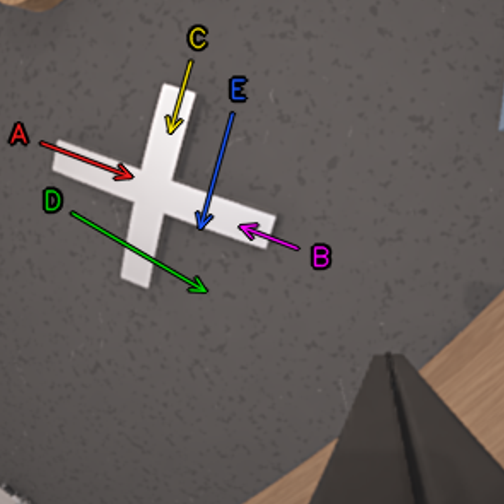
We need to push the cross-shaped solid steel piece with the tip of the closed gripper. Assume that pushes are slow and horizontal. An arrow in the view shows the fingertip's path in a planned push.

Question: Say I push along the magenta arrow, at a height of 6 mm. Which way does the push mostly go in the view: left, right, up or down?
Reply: left

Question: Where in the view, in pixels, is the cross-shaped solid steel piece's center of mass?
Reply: (156, 189)

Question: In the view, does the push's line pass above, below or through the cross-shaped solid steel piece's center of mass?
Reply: Through it

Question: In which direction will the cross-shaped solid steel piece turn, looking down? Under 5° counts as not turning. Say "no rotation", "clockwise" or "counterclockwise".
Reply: no rotation
